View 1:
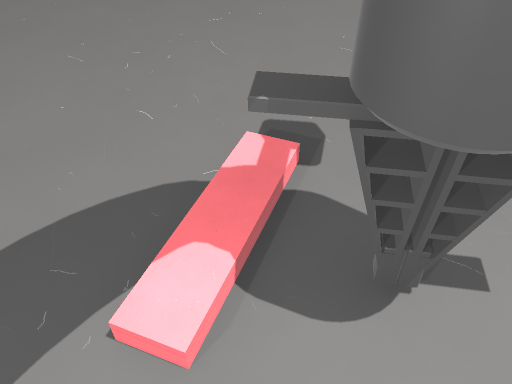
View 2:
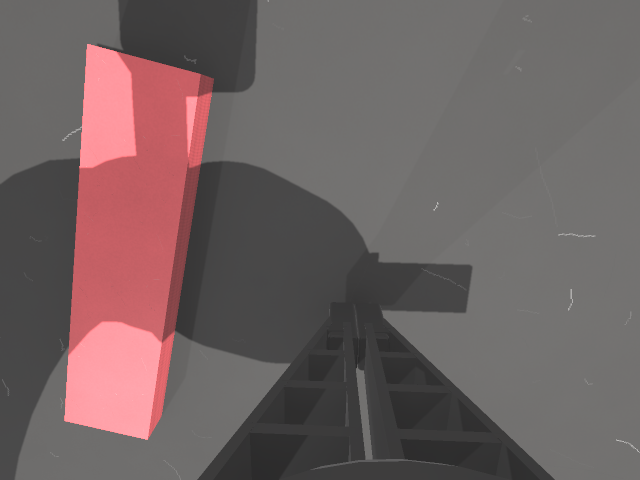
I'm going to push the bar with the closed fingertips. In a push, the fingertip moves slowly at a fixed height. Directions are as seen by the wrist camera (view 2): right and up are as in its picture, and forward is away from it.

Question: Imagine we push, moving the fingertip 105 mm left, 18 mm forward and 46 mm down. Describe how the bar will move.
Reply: It slides, and turns clockwise by about 20° (seen from above).
